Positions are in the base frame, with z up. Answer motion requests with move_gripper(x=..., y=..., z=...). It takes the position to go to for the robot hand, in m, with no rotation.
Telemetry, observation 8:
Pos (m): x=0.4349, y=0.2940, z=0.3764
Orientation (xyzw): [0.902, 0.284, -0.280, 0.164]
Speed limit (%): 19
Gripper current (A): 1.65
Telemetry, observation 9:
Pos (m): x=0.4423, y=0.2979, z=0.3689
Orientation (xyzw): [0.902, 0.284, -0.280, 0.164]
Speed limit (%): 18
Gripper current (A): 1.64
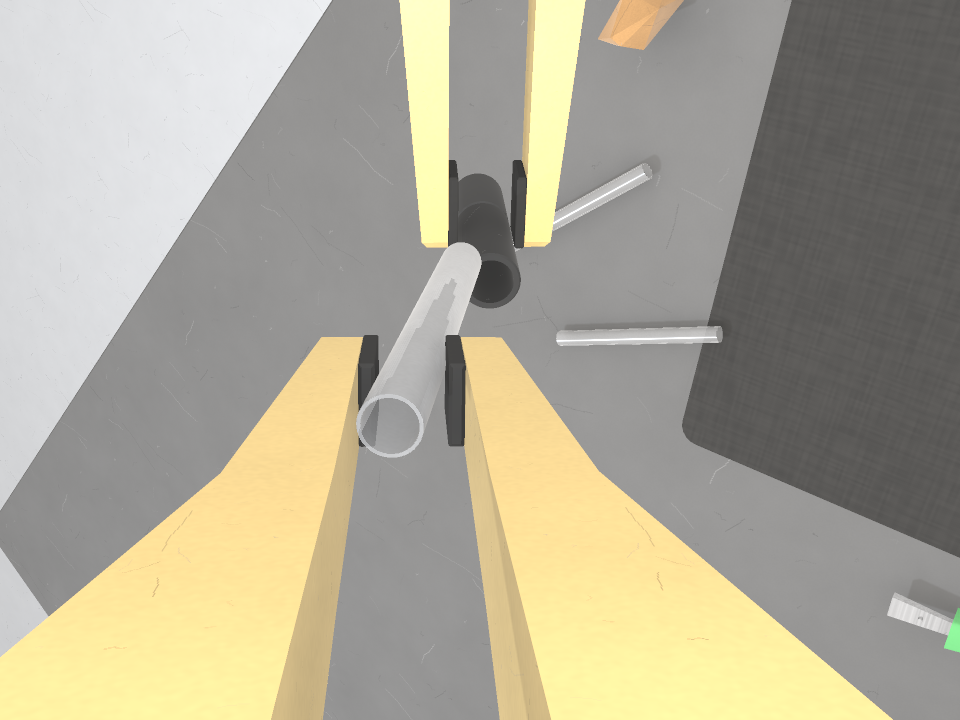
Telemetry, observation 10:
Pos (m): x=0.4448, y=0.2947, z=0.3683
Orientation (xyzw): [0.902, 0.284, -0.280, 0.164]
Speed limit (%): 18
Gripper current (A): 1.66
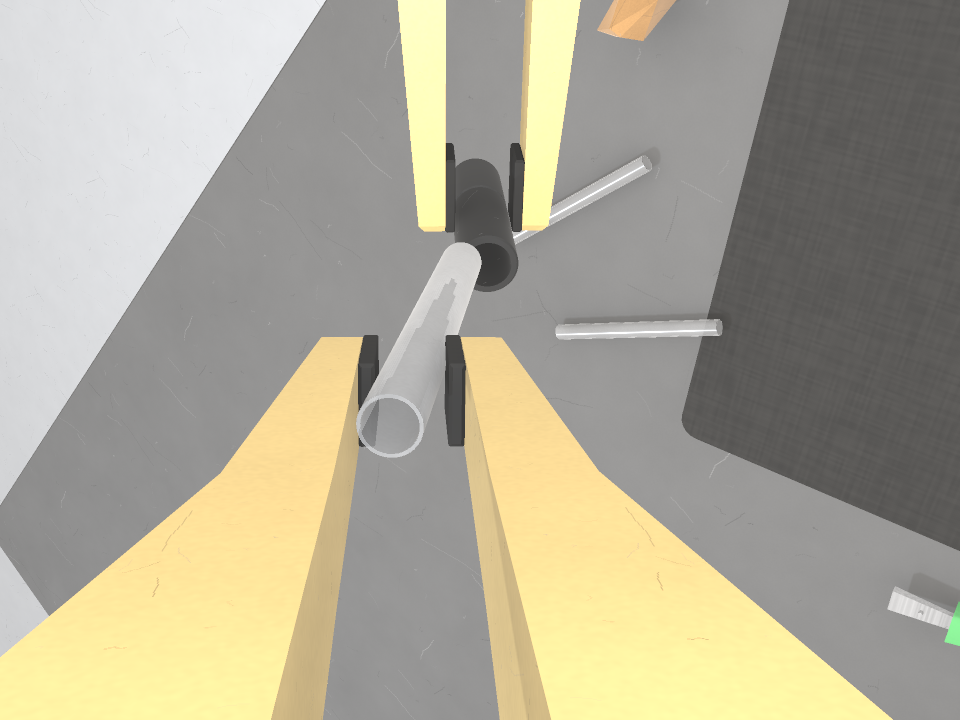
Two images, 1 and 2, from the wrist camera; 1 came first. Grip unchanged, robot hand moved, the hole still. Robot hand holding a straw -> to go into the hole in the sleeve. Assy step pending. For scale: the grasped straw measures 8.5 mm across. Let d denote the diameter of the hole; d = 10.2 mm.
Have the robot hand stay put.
move_gripper(x=0.4448, y=0.2947, z=0.3683)
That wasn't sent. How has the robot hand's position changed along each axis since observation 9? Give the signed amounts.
x=0.0025, y=-0.0032, z=-0.0006
